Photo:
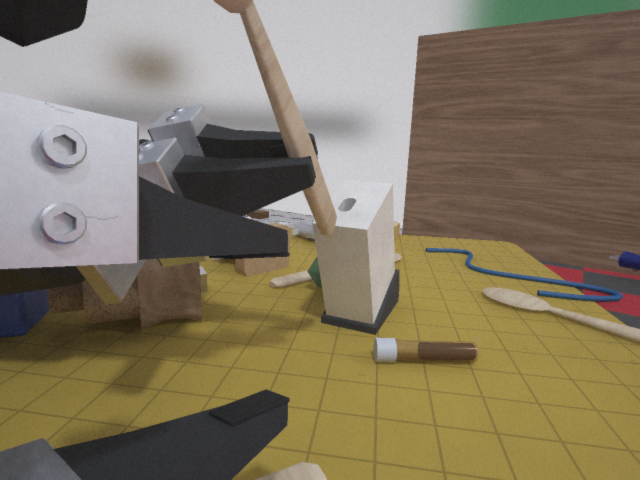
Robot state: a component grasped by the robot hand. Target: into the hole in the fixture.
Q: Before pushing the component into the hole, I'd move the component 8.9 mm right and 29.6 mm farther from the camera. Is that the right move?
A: Not yet. Tilt the component's back end 7.8° right and 20.3° farther from the camera, pivoting on its leading end. Then make that move, and push it straight in.

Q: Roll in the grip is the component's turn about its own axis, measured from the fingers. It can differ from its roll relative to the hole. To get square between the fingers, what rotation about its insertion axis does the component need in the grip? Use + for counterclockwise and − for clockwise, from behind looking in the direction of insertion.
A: 22.4°
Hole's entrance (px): (347, 204)
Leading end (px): (330, 229)
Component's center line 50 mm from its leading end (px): (297, 140)
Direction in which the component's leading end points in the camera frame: [0.24, 0.56, 0.79]
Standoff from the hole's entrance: 5.1 mm
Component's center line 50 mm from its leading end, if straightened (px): (315, 112)
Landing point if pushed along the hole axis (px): (331, 239)
